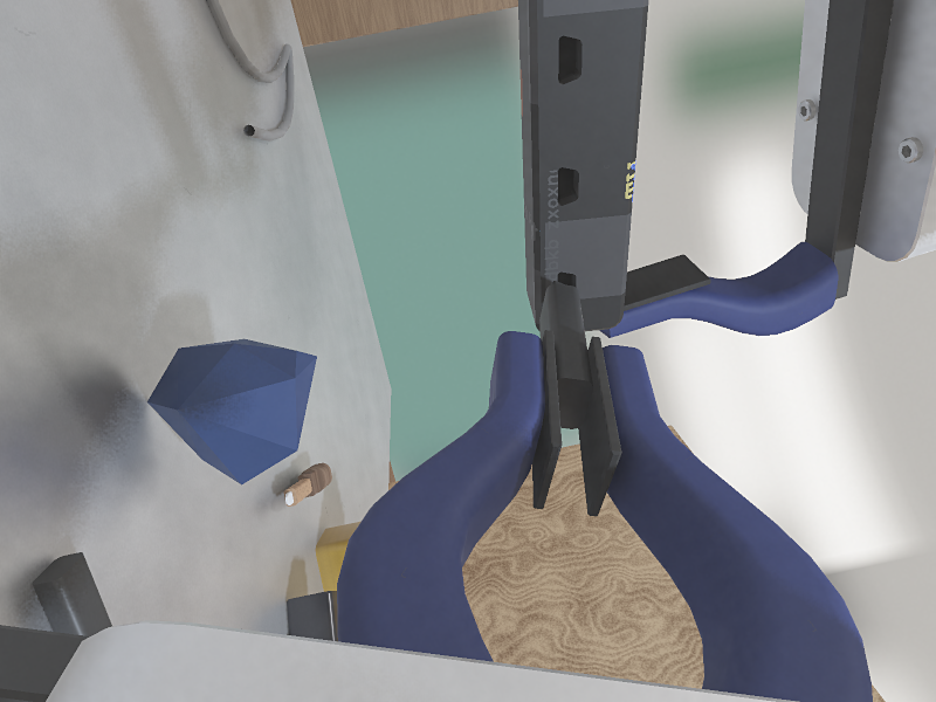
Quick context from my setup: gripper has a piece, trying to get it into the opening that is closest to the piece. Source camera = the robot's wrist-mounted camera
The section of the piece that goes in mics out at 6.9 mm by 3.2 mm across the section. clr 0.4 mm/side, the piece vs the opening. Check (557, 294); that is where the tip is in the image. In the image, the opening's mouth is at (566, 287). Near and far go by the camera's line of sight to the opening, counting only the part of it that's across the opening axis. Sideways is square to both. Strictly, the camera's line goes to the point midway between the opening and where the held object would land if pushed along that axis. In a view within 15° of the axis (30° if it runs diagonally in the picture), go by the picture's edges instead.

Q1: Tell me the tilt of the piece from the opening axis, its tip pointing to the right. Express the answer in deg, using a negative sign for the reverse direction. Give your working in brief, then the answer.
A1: Tip at (557, 294)
30 mm back along its center line: (566, 383)
If it were straight, that would be at (587, 382)
The difference has a component of 20.8 px to the left
At about 5.85 px/mm, that's 20.8 / 5.85 = 3.6 mm
Its back end leans asin(3.6 / 30) = 7° that way, so its tip points to the right
Final answer: 7
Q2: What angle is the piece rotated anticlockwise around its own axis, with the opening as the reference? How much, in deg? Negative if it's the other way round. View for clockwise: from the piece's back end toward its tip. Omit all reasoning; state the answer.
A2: -11
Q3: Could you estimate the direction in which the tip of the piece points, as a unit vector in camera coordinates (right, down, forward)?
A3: [0.07, -0.59, 0.81]
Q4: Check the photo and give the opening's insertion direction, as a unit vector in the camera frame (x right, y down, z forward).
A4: [-0.05, -0.58, 0.81]
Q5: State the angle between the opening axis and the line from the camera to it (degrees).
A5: 32
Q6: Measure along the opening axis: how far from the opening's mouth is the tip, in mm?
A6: 2.6 mm
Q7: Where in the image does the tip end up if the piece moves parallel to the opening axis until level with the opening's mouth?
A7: (555, 288)
